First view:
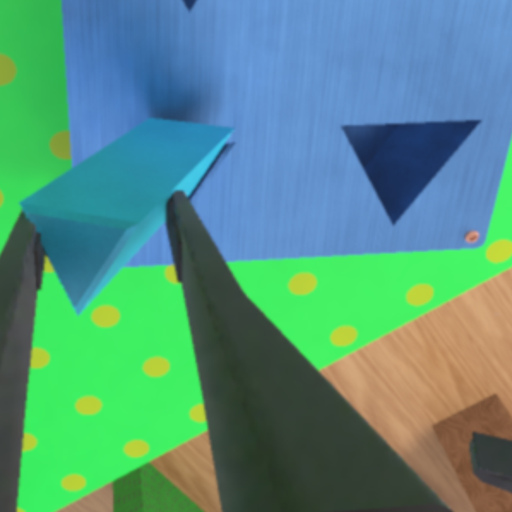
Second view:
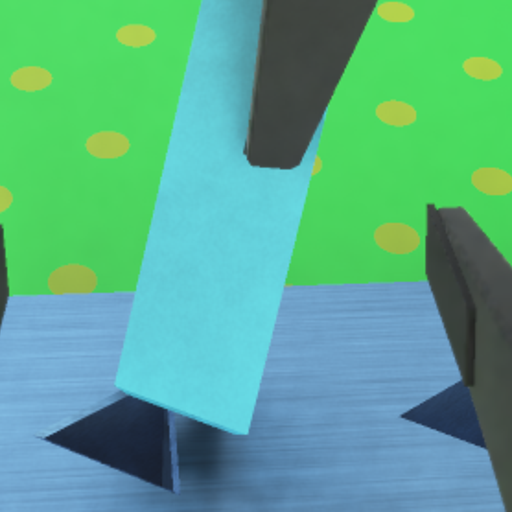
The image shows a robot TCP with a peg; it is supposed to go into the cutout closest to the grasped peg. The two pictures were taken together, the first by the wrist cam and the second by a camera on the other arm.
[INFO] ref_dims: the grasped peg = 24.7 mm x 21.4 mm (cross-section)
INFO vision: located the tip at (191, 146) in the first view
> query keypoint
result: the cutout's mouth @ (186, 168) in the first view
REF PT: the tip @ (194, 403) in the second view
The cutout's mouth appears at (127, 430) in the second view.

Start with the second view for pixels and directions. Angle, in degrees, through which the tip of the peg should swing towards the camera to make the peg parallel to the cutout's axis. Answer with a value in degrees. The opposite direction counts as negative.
-26

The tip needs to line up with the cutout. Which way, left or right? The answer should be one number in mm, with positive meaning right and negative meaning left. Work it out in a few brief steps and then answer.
Tip at (194, 403), cutout at (127, 430)
Gap along the axis ≈ 6.7 mm
Pushed straight in, it lands at (193, 428)
Its miss has a component of 65.3 px right
Scale that way ≈ 5.76 px/mm
Offset = 65.3 / 5.76 = 11.3 mm
=> -11.3

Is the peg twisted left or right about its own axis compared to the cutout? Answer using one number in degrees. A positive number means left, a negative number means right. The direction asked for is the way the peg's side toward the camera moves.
0

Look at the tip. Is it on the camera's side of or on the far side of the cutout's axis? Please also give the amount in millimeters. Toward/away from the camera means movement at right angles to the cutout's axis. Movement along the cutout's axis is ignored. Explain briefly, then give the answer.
The second view: tip at (194, 403), cutout at (127, 430)
The first view: tip at (191, 146), cutout at (186, 168)
Let g be the gap along the axis, d the offset away from the second view's camera, and s the offset to the right in the second view
s ≈ 11.3 mm
In the second view it looks 4.2 mm out along the axis: 0.63 g + 0.77 d - 0.03 s = 4.2
In the first view it looks 2.9 mm across the axis (right is positive): -0.96 d + 0.29 s = 2.9
Solving: g = 6.7 mm, d = 0.4 mm
=> 0.4 mm to the far side

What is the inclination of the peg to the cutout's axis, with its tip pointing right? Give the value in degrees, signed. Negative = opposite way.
-11

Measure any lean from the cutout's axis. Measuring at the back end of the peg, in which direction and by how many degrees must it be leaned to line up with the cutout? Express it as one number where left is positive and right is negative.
+11°
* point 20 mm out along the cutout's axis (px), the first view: (195, 207)
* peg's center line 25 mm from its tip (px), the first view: (162, 172)
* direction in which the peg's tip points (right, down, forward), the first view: [0.35, -0.23, 0.91]
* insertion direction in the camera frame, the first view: [-0.07, -0.46, 0.89]
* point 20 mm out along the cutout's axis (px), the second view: (128, 351)
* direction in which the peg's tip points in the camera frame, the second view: [-0.23, 0.96, 0.16]
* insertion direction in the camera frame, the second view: [-0.08, 0.80, 0.59]
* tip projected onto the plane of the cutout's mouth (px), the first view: (188, 135)

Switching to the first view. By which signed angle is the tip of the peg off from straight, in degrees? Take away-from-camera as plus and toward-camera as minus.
+19°

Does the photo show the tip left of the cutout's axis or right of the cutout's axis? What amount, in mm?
3.0 mm right

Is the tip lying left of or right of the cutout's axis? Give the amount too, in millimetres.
3.0 mm right
